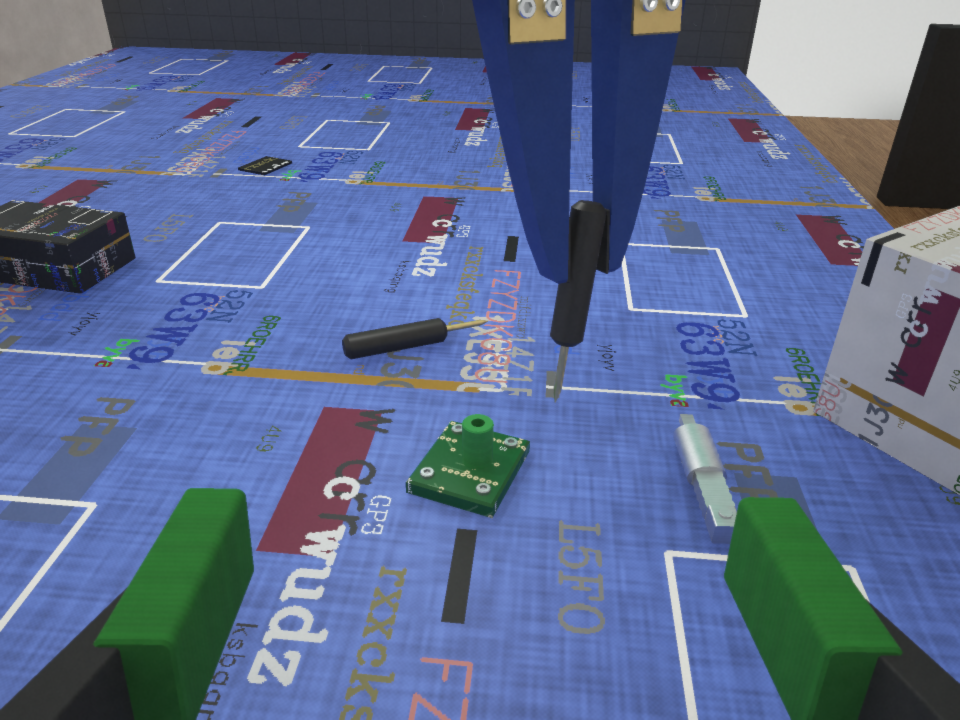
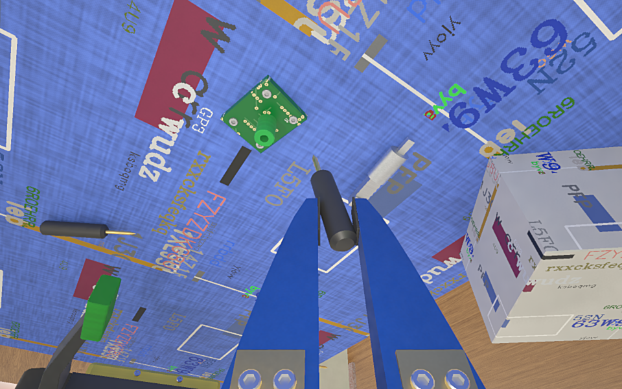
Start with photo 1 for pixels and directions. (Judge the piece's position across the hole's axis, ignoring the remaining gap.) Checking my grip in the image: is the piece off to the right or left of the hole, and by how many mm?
Right, 25.8 mm

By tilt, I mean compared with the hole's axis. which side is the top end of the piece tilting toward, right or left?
right

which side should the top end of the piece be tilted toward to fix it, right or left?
left

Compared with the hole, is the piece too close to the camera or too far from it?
Too far

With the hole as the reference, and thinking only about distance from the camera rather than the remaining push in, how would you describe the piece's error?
Further from the camera than the target

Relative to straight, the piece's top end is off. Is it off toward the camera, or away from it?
away

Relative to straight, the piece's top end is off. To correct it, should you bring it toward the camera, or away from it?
toward

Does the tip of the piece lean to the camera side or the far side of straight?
It leans to the camera side, by 12°.
